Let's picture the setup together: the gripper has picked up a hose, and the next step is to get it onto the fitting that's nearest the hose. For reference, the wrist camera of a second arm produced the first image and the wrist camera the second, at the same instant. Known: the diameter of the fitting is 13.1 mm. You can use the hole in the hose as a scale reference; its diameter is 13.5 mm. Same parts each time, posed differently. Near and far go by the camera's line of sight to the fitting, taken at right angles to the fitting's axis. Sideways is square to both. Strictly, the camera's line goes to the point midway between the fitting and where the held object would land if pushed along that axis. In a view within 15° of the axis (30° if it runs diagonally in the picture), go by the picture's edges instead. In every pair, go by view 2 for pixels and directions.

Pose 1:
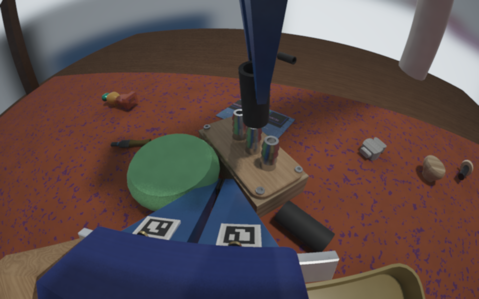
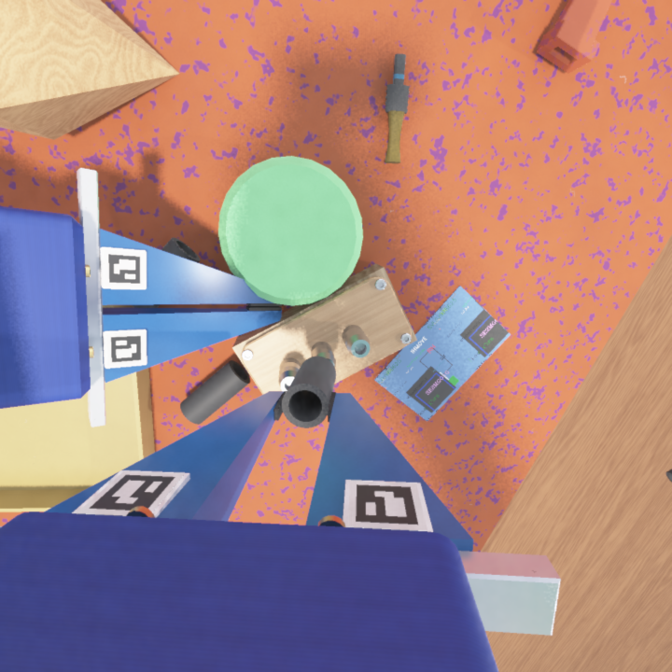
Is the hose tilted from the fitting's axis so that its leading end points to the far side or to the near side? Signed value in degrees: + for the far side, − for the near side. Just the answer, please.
+7

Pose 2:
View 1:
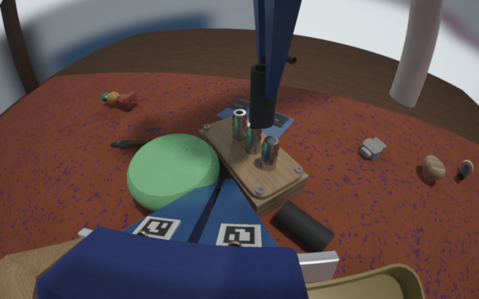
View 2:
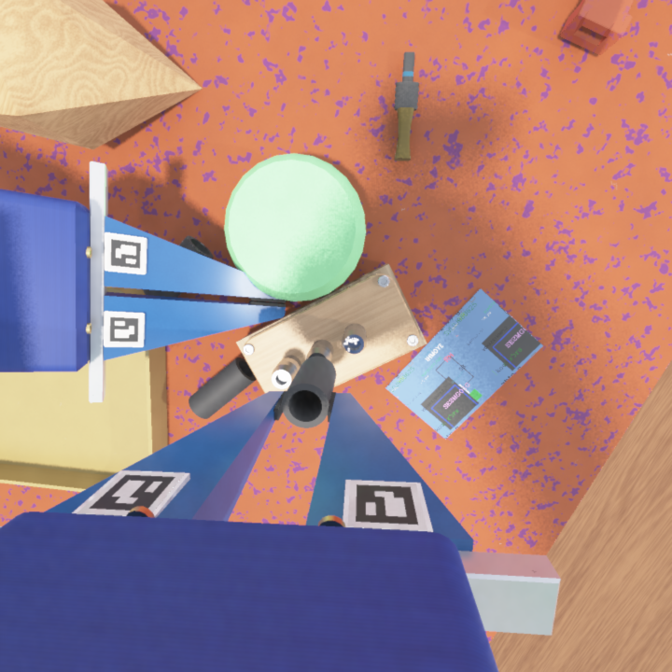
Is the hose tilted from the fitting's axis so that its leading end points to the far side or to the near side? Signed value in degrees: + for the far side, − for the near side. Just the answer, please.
0

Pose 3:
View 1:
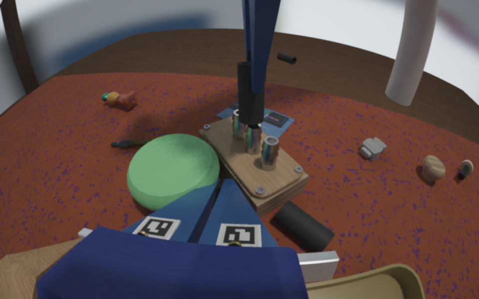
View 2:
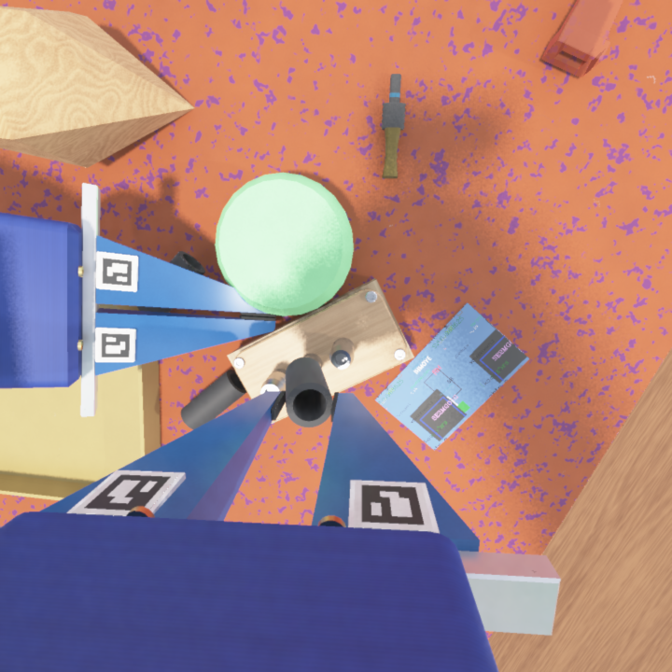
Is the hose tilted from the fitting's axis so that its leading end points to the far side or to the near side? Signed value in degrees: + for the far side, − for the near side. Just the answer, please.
+6
